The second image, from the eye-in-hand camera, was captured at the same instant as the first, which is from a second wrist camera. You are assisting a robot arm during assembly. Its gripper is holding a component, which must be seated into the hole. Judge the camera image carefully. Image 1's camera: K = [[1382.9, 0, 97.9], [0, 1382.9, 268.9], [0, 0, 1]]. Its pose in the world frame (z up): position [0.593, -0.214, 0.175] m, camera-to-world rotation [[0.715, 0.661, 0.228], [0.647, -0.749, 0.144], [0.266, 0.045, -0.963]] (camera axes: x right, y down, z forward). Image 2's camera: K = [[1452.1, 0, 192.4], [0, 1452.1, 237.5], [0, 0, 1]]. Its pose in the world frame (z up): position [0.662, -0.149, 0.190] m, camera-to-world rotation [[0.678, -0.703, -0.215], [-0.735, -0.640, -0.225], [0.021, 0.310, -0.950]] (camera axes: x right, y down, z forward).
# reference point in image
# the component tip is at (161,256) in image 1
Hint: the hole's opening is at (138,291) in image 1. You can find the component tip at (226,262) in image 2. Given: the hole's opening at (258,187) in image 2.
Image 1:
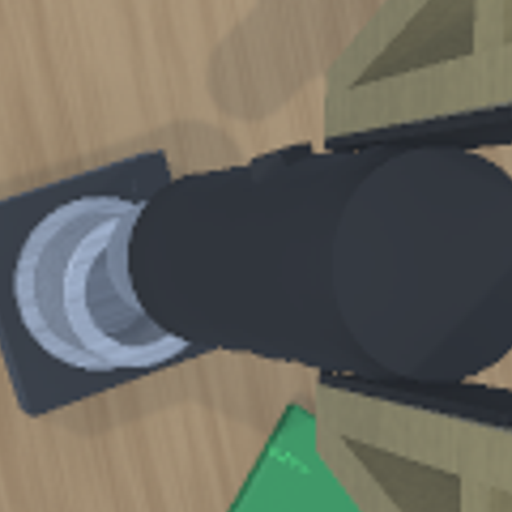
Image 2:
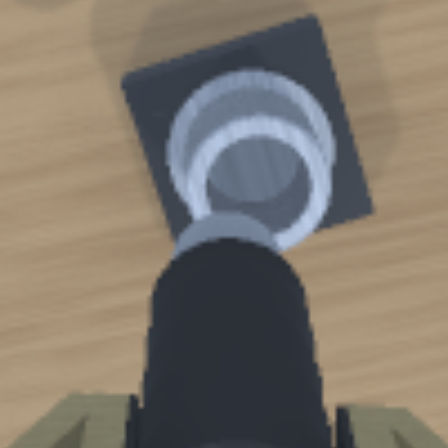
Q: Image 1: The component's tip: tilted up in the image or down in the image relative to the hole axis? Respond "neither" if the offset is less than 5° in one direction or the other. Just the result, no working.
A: neither
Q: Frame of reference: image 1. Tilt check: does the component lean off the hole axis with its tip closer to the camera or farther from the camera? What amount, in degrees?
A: 1° farther
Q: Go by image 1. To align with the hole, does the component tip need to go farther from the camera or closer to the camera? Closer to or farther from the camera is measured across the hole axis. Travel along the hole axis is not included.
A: Farther
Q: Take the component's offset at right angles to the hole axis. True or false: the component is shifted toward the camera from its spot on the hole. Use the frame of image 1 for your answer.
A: True
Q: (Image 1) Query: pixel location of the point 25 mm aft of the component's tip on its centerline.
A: (252,259)
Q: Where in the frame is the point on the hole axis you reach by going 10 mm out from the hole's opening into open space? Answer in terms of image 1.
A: (166,296)
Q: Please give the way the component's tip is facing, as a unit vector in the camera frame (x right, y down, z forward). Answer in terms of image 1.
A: [-0.25, -0.02, 0.97]
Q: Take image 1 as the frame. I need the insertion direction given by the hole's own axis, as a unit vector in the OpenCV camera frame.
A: [-0.27, -0.05, 0.96]
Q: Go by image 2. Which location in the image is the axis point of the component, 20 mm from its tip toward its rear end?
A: (229,333)
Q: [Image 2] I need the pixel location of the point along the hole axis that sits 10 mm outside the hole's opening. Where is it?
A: (264,212)
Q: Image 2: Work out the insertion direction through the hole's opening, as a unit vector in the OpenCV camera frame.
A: [-0.02, -0.31, 0.95]
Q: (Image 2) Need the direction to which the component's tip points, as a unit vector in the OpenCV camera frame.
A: [0.01, -0.32, 0.95]
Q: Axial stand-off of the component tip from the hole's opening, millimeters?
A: 18 mm
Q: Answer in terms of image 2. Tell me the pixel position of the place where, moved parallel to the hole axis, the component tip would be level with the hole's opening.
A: (220,212)
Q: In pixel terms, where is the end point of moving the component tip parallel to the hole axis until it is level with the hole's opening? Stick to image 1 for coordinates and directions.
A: (112,251)
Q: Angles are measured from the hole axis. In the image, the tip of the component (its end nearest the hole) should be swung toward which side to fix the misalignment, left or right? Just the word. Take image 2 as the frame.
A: left
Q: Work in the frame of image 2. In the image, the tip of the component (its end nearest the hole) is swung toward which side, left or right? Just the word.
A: right
